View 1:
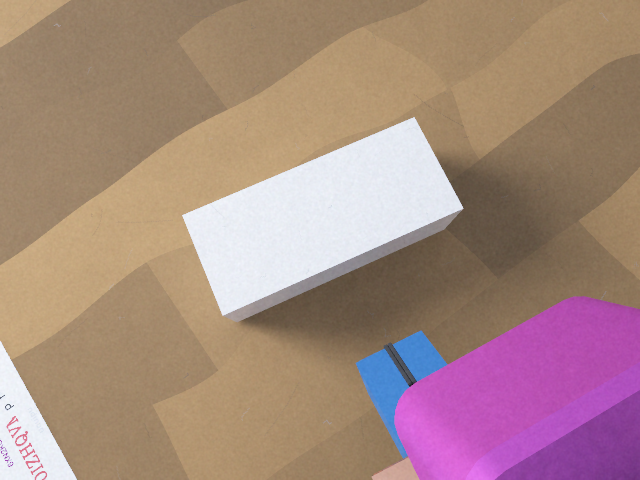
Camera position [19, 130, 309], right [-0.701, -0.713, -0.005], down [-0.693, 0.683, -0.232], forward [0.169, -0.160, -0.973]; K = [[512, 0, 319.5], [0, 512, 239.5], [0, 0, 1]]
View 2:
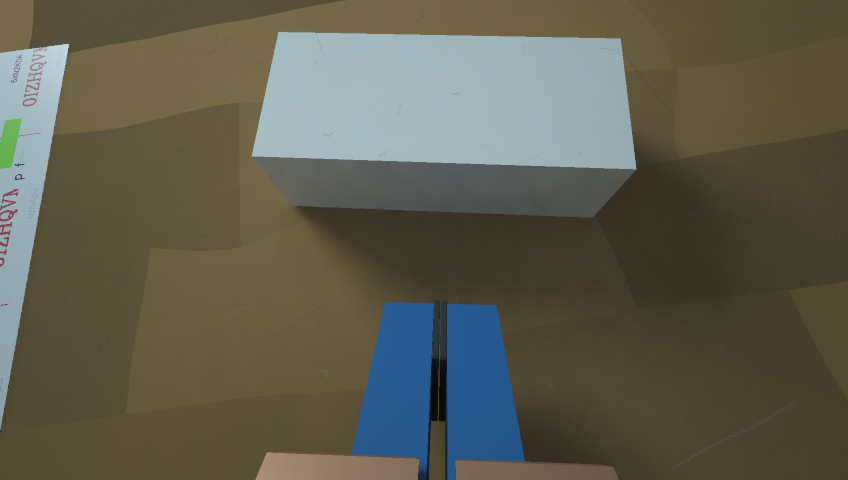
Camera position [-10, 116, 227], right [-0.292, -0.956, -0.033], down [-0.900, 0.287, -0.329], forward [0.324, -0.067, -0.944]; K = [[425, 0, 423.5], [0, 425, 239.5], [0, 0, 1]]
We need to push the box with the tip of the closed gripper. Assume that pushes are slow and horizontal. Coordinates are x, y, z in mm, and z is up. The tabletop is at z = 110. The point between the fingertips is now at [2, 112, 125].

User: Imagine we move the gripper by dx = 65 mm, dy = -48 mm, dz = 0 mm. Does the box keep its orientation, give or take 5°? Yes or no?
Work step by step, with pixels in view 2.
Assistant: The push goes from [439, 329] to [529, 67].
In view 2, it goes mostly up.
The center of mass is at [442, 129].
The push's line passes right of the center of mass.
Pushing up, right of the center of mass, turns it counterclockwise.
Answer: No

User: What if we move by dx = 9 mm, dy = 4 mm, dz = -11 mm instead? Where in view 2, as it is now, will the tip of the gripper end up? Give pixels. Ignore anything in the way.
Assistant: [416, 307]

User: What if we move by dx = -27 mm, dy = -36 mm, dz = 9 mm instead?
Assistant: [651, 400]

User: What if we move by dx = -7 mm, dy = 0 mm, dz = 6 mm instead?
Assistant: [449, 356]

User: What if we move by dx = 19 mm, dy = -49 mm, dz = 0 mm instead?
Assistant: [599, 200]
